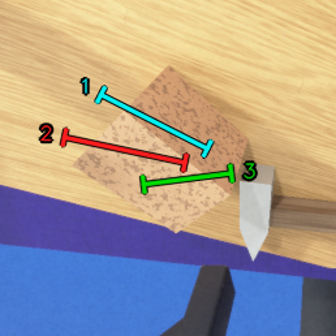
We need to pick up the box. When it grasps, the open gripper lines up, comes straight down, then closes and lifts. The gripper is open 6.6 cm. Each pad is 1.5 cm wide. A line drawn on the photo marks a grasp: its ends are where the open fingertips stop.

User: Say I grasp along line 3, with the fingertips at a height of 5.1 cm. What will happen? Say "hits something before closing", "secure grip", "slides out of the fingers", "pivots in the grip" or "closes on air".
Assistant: hits something before closing
